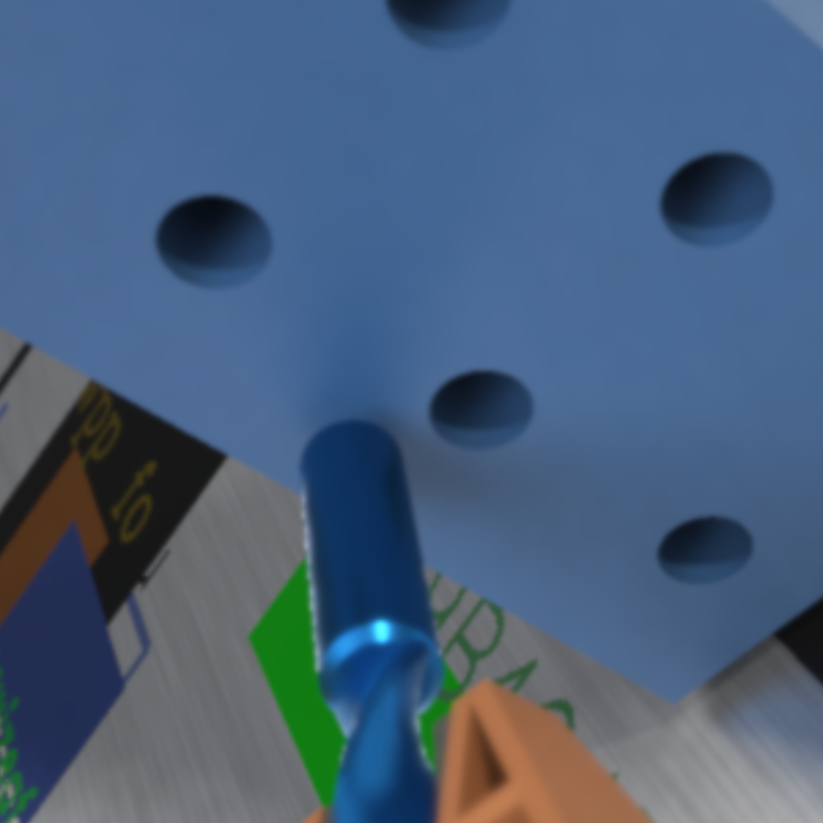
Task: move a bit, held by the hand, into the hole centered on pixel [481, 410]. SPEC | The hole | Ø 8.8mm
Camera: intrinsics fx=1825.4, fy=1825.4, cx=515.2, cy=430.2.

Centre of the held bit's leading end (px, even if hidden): (350, 461)
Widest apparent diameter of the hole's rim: 105 px
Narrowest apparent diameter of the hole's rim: 79 px
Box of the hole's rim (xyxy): [428, 370, 533, 449]
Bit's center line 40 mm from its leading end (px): (393, 755)
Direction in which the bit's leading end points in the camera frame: [-0.15, -0.46, 0.88]
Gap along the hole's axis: 2.3 mm
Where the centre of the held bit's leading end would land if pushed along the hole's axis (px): (350, 442)
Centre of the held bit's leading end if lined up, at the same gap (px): (483, 429)

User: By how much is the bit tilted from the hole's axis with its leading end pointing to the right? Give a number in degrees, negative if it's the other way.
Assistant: -4

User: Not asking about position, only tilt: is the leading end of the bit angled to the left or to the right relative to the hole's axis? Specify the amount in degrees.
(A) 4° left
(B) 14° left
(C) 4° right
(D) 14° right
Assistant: A

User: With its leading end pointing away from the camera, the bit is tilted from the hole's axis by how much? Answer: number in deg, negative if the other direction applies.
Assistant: 14

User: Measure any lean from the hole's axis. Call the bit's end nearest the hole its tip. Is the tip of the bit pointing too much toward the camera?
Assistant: No

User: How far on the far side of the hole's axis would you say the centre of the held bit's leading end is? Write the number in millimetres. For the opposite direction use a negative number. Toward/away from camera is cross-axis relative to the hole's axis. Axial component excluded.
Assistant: 2.7
